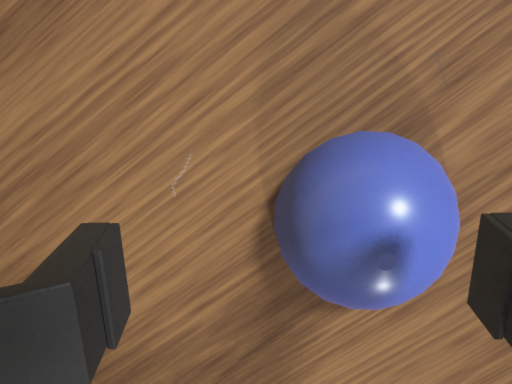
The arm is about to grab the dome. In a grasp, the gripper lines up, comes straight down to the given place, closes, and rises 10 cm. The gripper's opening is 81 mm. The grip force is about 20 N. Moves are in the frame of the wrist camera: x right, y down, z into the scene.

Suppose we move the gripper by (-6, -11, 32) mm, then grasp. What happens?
A finger hits the dome on the way in.
